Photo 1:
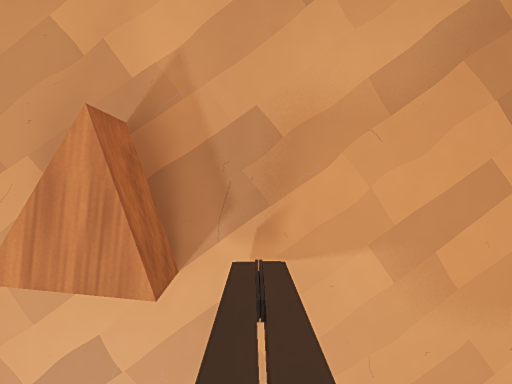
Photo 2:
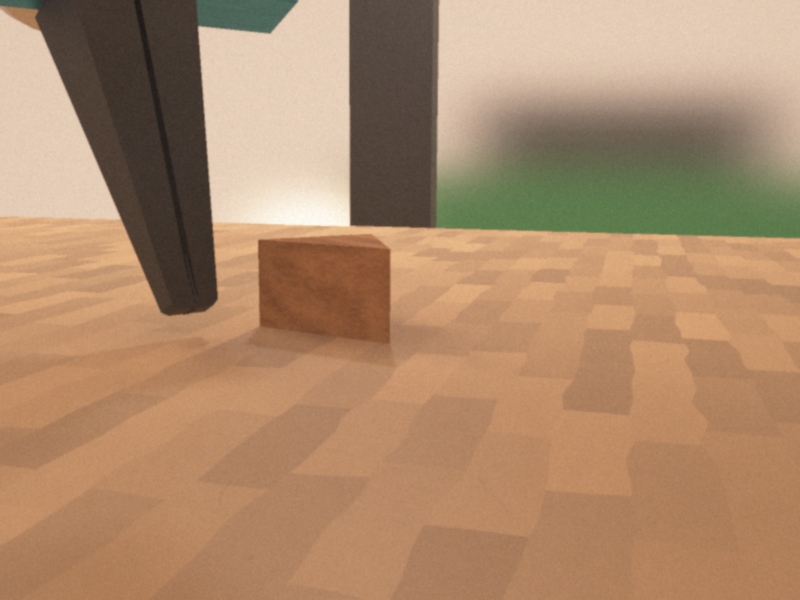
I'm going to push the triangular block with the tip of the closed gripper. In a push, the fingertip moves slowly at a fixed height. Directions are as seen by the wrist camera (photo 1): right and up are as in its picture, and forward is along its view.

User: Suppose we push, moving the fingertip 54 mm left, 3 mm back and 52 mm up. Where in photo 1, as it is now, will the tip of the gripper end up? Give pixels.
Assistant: (78, 98)

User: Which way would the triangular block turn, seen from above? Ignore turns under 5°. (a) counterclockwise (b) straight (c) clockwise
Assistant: a

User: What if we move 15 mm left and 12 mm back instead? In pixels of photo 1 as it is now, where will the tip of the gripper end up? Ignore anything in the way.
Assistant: (205, 278)
